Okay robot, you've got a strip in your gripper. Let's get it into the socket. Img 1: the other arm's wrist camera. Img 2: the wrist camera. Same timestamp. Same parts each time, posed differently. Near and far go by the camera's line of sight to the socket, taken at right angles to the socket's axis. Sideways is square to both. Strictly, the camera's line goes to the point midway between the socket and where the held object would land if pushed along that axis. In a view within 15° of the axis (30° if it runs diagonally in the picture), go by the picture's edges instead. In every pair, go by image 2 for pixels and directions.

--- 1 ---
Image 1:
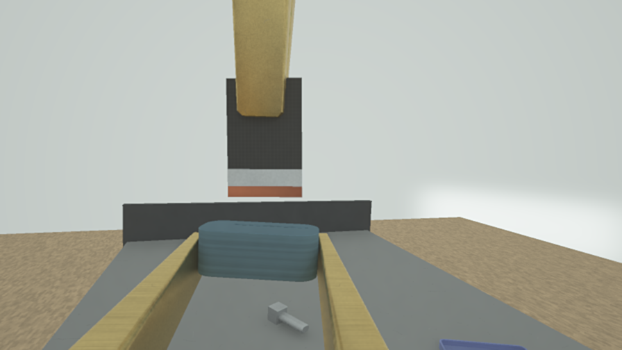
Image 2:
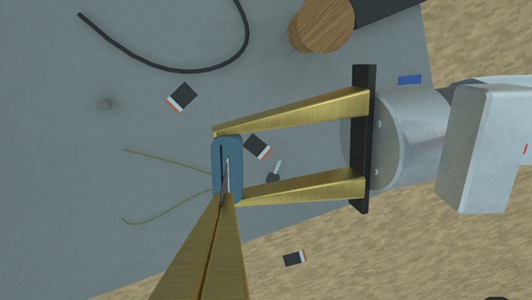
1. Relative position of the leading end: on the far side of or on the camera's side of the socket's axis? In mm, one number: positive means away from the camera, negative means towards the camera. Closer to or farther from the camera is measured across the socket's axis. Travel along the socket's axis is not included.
0.2

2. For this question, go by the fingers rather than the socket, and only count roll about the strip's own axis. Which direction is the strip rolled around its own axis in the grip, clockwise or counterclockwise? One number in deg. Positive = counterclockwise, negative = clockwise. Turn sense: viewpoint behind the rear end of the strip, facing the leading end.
0.0

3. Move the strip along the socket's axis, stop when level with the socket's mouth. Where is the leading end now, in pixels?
[230, 169]

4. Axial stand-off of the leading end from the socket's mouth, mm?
11.5 mm

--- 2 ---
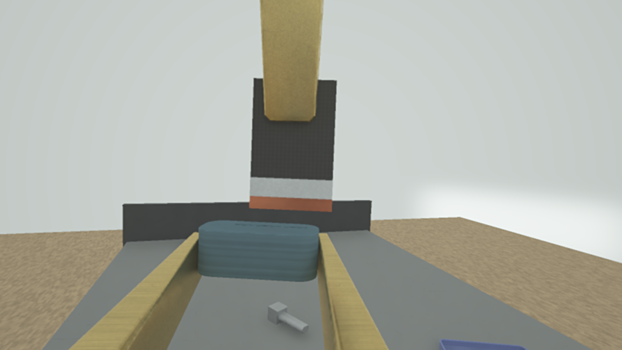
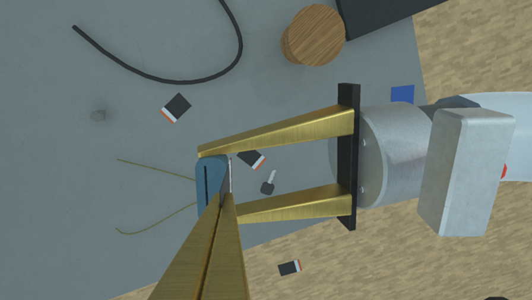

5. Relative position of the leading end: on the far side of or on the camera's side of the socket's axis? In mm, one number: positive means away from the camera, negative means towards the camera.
-13.1

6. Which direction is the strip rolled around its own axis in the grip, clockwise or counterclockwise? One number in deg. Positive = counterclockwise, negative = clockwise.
0.0

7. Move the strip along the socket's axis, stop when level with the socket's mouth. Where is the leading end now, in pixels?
[232, 173]

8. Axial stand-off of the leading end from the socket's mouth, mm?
9.2 mm

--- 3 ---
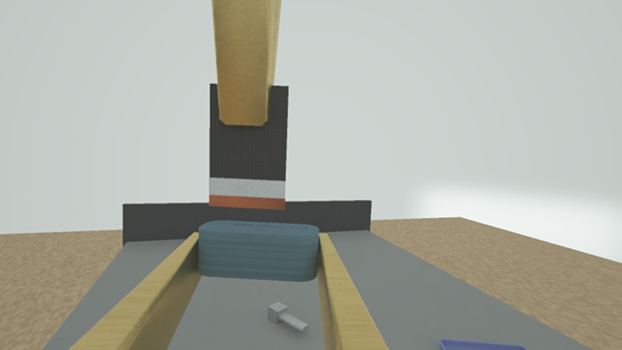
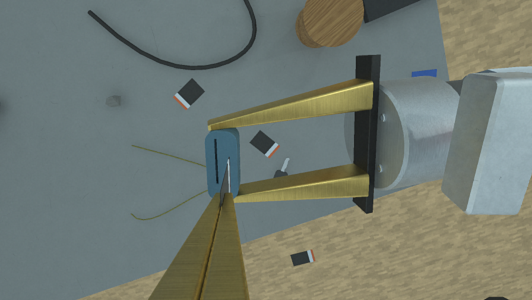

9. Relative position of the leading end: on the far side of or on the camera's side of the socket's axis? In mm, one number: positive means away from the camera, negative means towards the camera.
3.3

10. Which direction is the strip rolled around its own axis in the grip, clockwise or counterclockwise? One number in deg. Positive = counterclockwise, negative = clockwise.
0.0

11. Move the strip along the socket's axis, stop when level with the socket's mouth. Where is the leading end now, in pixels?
[231, 173]

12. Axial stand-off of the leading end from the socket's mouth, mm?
8.0 mm
